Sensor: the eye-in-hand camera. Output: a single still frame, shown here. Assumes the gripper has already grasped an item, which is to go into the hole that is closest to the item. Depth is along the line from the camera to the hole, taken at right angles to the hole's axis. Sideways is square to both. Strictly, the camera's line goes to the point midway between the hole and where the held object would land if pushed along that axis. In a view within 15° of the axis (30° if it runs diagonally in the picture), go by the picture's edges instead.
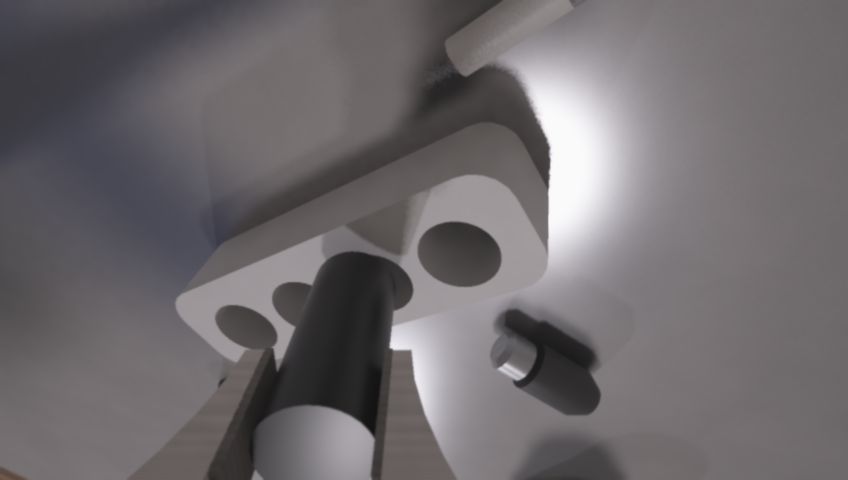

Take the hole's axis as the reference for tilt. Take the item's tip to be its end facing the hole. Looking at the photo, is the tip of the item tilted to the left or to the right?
To the left.
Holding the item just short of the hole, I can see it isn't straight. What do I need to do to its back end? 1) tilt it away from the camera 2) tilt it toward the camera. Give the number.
1
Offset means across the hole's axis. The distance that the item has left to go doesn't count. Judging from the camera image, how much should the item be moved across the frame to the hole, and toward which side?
5.1 mm toward the right
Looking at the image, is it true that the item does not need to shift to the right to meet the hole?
No
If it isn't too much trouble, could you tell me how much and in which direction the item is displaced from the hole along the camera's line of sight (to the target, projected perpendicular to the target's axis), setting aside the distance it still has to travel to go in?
3.3 mm toward the camera
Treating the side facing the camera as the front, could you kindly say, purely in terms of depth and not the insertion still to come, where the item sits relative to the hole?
In front of it
